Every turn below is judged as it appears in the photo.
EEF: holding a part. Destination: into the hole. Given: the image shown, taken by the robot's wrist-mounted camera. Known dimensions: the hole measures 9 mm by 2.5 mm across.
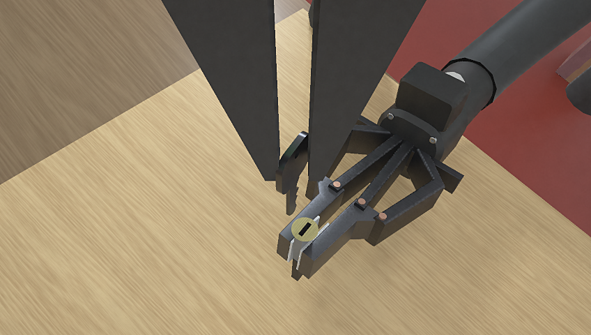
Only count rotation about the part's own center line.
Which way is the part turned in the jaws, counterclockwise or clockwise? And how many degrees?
31° clockwise
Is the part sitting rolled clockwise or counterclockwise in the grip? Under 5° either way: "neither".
clockwise
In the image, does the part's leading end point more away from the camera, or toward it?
away
